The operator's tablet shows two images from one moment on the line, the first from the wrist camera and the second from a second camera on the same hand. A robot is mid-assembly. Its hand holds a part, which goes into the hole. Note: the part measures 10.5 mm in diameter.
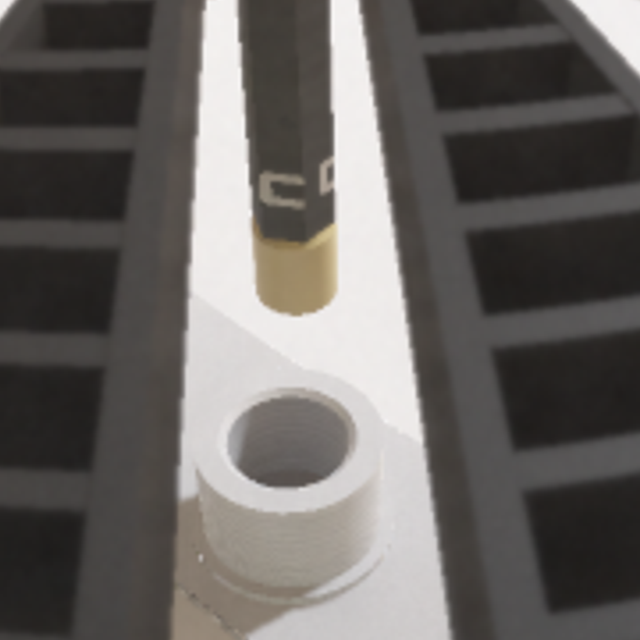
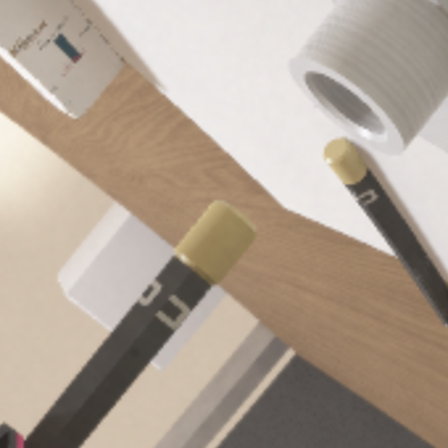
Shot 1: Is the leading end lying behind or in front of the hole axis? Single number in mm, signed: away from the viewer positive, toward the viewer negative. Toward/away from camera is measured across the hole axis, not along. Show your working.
Shot 1: leading end at (297, 291), hole at (287, 437)
Shot 2: leading end at (239, 214), hole at (345, 107)
Let g be the gap along the axis, d the offset away from shot 1's camera, and s the offset to the right in shot 1
s ≈ 2.2 mm
In shot 1 it looks 19.4 mm out along the axis: 0.59 g + 0.81 d - 0.01 s = 19.4
In shot 2 it looks 28.7 mm out along the axis: 0.95 g + 0.29 d - 0.06 s = 28.7
Solving: g = 29.6 mm, d = 2.4 mm
Answer: 2.4
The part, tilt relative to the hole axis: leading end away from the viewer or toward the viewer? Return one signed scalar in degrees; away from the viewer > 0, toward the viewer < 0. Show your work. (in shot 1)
Leading end at (297, 291)
30 mm back along its center line: (288, 115)
If it were straight, that would be at (289, 115)
The difference has a component of 0.0 px away from the viewer
At about 5.26 px/mm, that's 0.0 / 5.26 = 0.0 mm
Its back end leans asin(0.0 / 30) = 0° that way
Answer: 0
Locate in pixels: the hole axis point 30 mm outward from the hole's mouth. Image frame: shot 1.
(280, 304)
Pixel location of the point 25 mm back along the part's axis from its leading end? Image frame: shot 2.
(156, 316)
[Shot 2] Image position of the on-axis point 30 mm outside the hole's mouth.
(249, 224)
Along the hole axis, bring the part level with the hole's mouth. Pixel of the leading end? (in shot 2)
(332, 100)
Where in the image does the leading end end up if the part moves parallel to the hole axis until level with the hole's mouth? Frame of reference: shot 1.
(302, 423)
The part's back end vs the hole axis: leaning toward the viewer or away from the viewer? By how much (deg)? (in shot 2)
0°
